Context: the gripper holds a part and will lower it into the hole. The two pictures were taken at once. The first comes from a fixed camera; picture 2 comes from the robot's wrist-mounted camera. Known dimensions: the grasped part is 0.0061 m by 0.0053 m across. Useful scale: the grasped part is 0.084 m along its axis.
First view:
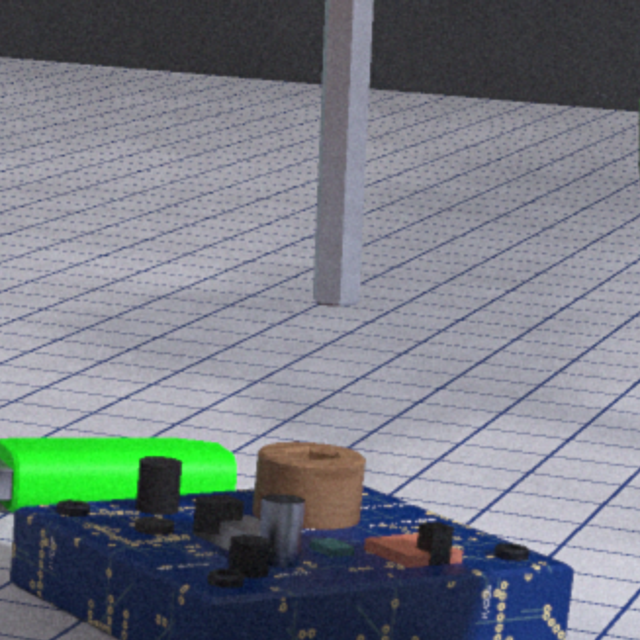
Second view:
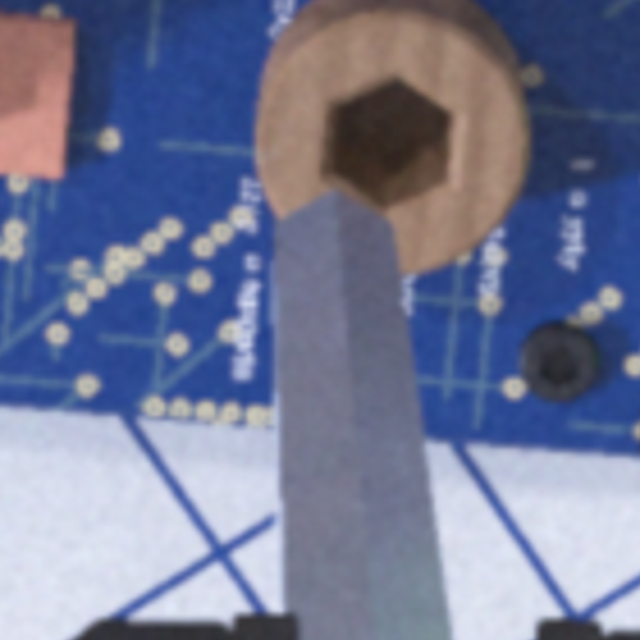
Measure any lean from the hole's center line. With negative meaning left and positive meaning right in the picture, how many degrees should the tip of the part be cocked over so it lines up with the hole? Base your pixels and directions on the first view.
-3°
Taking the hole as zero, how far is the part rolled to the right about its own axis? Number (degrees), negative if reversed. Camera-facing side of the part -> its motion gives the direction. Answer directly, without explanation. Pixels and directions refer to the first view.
4
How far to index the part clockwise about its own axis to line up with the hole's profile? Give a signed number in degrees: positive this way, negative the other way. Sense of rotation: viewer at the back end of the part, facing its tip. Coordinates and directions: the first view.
4
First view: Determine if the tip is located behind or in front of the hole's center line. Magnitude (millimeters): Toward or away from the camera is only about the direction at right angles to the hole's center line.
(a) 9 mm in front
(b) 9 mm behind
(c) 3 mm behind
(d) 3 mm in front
d
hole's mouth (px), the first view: (311, 453)
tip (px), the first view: (335, 303)
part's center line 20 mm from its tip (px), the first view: (342, 142)
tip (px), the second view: (332, 253)
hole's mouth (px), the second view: (393, 146)
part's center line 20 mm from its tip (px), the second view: (343, 393)
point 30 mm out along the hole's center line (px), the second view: (396, 348)
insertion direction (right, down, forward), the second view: [-0.06, -0.17, 0.98]
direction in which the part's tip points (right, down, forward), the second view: [-0.09, -0.13, 0.99]
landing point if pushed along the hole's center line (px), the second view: (337, 129)
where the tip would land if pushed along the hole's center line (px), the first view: (320, 458)
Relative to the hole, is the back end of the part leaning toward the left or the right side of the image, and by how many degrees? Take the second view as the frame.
Toward the right side, 2 degrees
